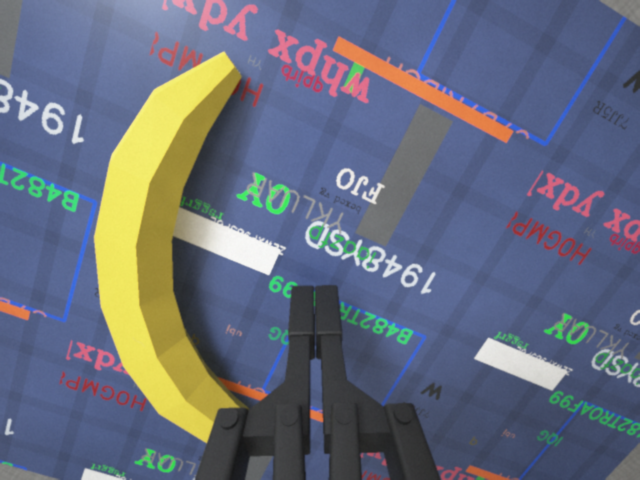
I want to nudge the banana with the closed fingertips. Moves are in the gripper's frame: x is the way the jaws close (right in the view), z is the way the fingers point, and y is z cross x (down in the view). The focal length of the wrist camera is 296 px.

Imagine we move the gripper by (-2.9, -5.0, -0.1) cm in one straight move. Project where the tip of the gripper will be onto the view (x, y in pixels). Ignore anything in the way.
(217, 186)

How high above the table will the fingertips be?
3.0 cm

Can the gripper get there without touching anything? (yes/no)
yes

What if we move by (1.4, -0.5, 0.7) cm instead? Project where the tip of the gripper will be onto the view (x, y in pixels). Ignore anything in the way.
(348, 275)
